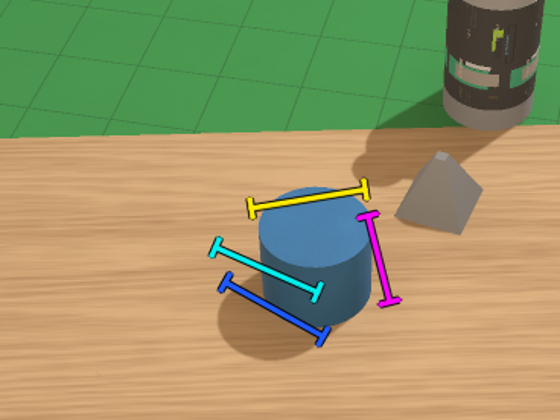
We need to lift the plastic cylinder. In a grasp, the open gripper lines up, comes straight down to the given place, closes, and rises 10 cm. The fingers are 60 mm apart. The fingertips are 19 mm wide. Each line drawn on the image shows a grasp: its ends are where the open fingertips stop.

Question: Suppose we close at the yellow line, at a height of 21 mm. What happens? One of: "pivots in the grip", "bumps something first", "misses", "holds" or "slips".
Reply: misses
